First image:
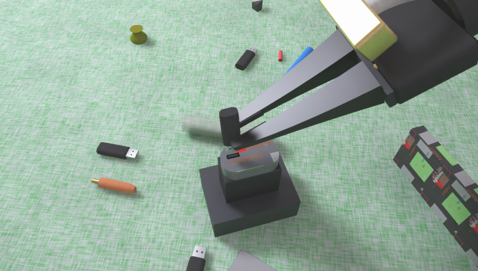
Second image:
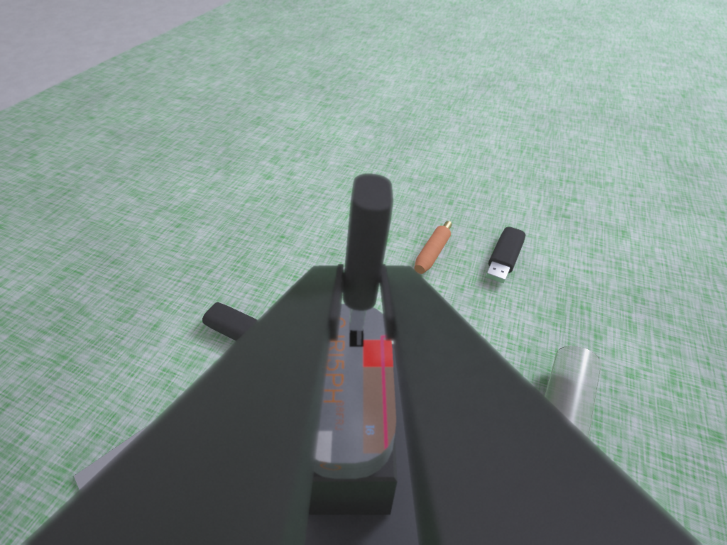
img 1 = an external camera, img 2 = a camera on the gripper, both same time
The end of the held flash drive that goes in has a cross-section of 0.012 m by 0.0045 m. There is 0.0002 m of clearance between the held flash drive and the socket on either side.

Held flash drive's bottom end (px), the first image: (232, 150)
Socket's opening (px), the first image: (233, 155)
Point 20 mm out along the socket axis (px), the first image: (232, 143)
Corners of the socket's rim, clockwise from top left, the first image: (226, 155), (238, 152), (240, 156), (227, 159)
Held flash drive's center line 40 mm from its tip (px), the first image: (229, 119)
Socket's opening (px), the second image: (356, 331)
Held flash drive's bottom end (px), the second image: (356, 315)
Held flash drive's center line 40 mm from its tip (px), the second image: (369, 218)
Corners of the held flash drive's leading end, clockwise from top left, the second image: (349, 301), (362, 302), (363, 331), (348, 330)
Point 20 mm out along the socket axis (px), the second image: (355, 294)
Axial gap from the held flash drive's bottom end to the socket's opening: 8.8 mm
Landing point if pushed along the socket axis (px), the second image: (356, 331)
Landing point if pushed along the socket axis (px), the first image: (233, 155)

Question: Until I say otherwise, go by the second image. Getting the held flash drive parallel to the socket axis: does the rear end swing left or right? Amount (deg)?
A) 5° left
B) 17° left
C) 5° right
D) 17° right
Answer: A

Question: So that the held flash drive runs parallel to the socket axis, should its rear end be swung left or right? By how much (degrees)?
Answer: Left, 5°

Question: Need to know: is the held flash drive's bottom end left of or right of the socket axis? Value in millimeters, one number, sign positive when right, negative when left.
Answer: -0.1

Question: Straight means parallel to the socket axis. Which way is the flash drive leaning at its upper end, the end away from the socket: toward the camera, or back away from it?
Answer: Back away from it

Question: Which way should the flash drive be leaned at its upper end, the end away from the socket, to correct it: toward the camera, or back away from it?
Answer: Toward the camera

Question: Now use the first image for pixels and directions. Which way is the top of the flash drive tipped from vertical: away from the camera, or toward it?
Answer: away

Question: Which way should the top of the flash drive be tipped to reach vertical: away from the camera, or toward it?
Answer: toward
